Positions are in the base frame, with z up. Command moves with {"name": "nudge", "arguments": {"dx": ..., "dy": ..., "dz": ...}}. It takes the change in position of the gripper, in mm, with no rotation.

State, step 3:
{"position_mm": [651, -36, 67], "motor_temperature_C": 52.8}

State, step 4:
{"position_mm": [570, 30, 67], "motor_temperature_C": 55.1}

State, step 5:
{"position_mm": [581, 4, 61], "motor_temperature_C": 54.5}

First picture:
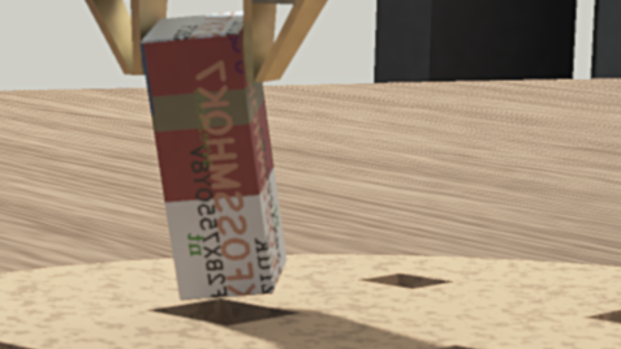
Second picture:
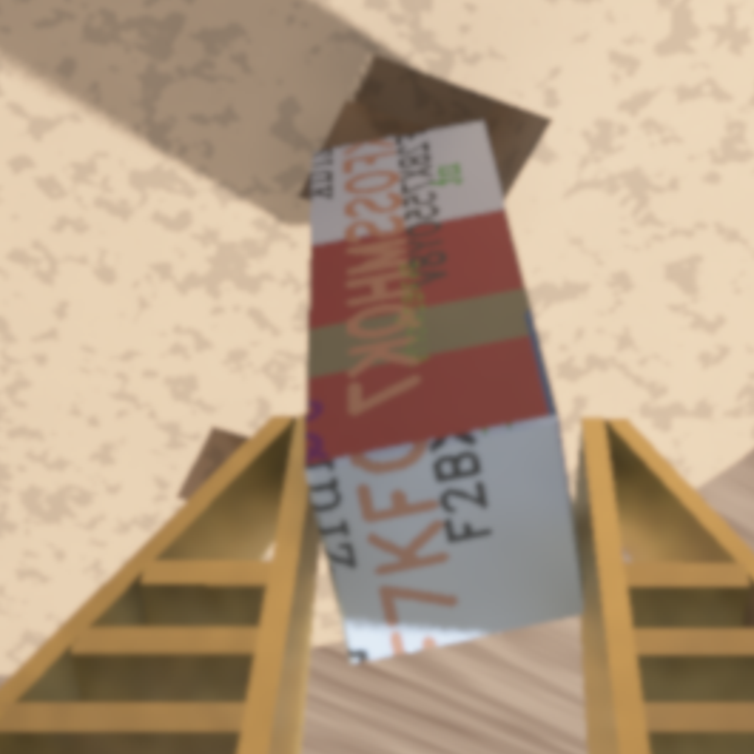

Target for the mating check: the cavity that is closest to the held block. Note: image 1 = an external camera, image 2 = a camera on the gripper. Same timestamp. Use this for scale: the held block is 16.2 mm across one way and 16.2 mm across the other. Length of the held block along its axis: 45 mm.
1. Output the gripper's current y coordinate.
4 mm
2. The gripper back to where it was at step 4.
{"name": "nudge", "arguments": {"dx": -11, "dy": 26, "dz": 6}}
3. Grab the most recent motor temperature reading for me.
54.5 C
